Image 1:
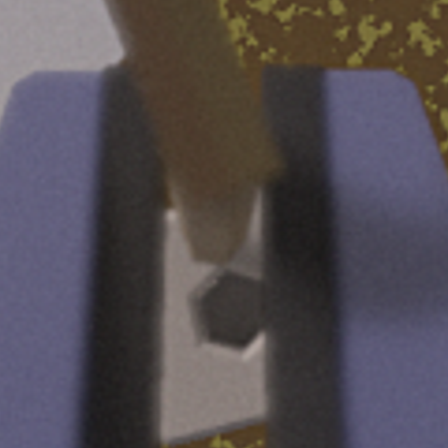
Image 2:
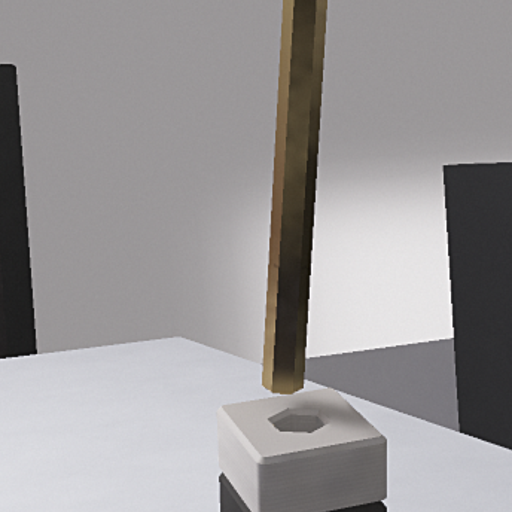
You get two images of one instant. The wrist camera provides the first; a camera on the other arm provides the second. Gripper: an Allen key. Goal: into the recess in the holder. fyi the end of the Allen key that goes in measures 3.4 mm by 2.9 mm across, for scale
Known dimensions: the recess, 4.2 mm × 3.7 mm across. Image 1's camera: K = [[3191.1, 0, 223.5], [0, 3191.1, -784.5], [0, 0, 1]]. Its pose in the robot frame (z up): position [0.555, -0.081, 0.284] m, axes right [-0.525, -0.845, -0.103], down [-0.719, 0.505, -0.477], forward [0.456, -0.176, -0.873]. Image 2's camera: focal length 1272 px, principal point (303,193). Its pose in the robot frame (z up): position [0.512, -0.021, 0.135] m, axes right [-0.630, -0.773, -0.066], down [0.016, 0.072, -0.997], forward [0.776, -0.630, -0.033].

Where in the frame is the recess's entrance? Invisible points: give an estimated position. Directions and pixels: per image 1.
(232,311)
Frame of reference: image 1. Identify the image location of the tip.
(213,234)
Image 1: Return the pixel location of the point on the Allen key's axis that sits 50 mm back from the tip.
(213,182)
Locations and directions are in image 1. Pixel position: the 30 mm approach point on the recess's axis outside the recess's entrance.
(178,342)
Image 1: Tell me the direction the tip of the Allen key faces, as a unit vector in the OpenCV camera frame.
[0.00, 0.34, 0.94]
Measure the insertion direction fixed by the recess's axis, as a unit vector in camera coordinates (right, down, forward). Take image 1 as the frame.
[0.08, 0.28, 0.96]
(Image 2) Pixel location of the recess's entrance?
(299,420)
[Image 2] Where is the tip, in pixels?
(282,388)
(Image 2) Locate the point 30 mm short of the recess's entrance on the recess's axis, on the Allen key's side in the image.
(292,33)
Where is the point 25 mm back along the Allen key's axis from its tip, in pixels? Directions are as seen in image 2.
(300,77)
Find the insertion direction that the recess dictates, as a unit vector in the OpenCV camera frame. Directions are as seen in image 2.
[0.02, 0.97, 0.24]
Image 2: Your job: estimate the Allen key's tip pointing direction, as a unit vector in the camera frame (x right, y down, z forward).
[-0.06, 0.98, 0.17]
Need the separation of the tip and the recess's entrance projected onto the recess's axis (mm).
1.1 mm
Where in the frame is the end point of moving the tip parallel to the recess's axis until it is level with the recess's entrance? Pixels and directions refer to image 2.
(282,401)
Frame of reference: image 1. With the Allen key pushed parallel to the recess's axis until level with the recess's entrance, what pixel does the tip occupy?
(215,234)
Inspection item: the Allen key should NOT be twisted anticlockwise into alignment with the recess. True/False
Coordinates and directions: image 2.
True
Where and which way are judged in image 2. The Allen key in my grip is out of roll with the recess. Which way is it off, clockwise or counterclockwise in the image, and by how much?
Counterclockwise, by 9°.
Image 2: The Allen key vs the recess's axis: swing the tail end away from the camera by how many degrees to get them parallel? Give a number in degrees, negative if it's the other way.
-4
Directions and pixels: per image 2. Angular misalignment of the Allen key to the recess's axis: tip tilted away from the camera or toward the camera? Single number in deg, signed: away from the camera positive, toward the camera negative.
-4
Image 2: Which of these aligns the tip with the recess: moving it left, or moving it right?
right
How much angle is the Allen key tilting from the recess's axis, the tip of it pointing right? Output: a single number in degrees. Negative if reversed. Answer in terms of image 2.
-4
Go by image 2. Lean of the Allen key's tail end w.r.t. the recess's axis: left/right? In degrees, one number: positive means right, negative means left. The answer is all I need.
4
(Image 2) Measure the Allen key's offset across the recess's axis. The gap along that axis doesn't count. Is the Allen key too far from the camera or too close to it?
Too far from the camera, by 3.7 mm.
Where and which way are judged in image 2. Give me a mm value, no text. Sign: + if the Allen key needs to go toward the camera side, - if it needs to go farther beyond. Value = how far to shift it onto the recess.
3.7
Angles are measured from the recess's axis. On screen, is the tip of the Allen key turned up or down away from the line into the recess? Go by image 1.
down
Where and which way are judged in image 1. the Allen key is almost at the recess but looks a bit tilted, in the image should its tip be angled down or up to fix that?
its tip should be angled up.
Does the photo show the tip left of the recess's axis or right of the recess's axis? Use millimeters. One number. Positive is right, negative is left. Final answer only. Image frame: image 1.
-0.9
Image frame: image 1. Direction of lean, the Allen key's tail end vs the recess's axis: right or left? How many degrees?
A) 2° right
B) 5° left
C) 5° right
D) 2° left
C
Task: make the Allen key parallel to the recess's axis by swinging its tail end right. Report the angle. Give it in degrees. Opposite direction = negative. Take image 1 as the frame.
-5
